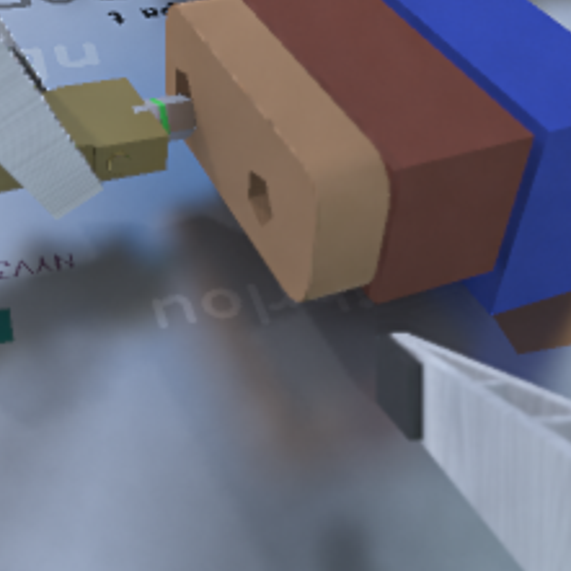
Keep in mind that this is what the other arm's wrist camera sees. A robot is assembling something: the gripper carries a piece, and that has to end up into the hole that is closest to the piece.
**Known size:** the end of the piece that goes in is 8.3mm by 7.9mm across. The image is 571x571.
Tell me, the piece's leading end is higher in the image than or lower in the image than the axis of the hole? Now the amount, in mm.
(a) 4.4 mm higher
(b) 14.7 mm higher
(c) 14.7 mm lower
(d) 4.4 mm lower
d
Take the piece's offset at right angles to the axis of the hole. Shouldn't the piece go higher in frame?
Yes
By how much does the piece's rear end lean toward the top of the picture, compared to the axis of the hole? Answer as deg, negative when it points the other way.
2.4
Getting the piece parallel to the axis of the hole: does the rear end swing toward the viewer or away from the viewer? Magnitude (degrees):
3.9° away
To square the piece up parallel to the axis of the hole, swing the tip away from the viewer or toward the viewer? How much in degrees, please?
3.9° toward
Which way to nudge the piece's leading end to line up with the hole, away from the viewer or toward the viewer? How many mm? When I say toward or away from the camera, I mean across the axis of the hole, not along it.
1.5 mm away
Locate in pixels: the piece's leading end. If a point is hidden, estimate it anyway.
[188, 115]
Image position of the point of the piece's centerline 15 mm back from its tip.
[112, 127]
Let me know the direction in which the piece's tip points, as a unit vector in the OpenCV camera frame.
[0.90, -0.20, 0.38]
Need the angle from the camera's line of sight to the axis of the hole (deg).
71.5
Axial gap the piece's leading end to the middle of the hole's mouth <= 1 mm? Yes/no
Yes
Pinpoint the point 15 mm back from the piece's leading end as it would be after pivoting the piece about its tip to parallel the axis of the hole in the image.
[111, 131]
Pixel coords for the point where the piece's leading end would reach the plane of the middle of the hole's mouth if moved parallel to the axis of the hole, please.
[190, 115]
